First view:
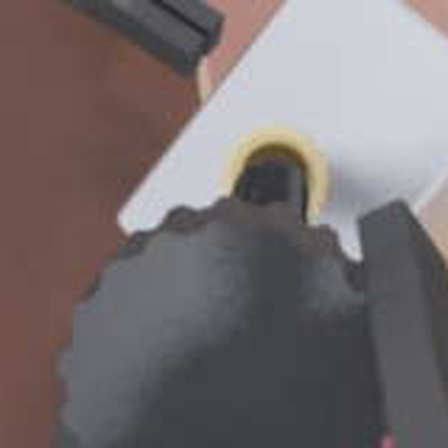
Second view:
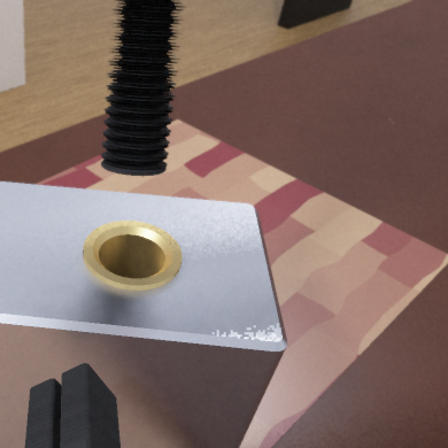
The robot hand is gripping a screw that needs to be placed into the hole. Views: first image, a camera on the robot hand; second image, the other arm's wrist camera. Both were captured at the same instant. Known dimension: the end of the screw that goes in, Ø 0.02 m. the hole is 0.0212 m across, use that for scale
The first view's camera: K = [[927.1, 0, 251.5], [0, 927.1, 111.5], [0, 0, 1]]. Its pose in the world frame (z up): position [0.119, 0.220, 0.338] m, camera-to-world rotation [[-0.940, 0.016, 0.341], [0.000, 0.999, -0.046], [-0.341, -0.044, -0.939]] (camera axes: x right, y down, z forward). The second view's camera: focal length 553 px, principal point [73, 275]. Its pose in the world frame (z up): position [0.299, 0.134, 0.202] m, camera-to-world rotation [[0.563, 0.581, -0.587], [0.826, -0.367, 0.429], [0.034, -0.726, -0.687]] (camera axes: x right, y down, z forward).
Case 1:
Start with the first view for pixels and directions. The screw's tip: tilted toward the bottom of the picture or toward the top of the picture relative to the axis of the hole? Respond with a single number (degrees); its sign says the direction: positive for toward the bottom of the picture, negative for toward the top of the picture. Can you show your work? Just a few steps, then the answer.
Tip at [270, 195]
50 mm back along its center line: [257, 255]
If it were straight, that would be at [192, 204]
The difference has a component of 56.7 px toward the bottom of the picture
At about 4.95 px/mm, that's 56.7 / 4.95 = 11.5 mm
Its rear end leans asin(11.5 / 50) = 13° that way, so its tip points toward the top of the picture
Final answer: -13
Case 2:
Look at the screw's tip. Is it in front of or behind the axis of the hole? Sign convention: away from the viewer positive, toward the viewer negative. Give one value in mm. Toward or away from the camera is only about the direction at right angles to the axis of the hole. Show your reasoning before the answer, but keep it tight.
The first view: tip at [270, 195], hole at [272, 179]
The second view: tip at [133, 168], hole at [132, 250]
Let g be the gap along the axis, d the offset away from the first view's camera, and s the offset downward in the first view
s ≈ 4.1 mm
In the first view it looks 0.7 mm out along the axis: 0.32 g + 0.95 d - 0.02 s = 0.7
In the second view it looks 24.1 mm out along the axis: 0.76 g - 0.42 d + 0.5 s = 24.1
Solving: g = 24.8 mm, d = -7.5 mm
Final answer: -7.5
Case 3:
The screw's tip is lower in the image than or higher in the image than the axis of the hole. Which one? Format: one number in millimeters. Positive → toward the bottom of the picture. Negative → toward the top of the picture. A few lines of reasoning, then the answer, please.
Tip at [270, 195], hole at [272, 179]
Gap along the axis ≈ 24.8 mm
Pushed straight in, it lands at [299, 191]
Its miss has a component of 14.5 px toward the bottom of the picture
Scale that way ≈ 3.56 px/mm
Offset = 14.5 / 3.56 = 4.1 mm
Final answer: 4.1
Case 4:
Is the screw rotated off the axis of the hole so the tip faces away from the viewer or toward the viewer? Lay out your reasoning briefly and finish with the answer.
Tip at [270, 195]
50 mm back along its center line: [257, 255]
If it were straight, that would be at [192, 204]
The difference has a component of 54.8 px toward the viewer
At about 4.57 px/mm, that's 54.8 / 4.57 = 12.0 mm
Its rear end leans asin(12.0 / 50) = 14° that way, so its tip points away from the viewer
Final answer: away
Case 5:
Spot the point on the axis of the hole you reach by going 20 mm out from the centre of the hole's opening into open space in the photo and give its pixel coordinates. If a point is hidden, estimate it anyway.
[247, 181]
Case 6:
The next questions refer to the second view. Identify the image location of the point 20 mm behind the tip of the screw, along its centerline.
[140, 97]
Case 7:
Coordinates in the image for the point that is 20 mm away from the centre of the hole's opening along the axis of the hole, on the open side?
[139, 198]
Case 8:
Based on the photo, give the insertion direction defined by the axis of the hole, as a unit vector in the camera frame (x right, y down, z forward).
[-0.03, 0.73, 0.69]
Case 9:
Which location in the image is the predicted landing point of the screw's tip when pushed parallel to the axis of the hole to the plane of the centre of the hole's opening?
[125, 233]
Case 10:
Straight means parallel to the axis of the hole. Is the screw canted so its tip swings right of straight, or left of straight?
Right
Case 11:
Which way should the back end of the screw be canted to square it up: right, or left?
It should be canted right.
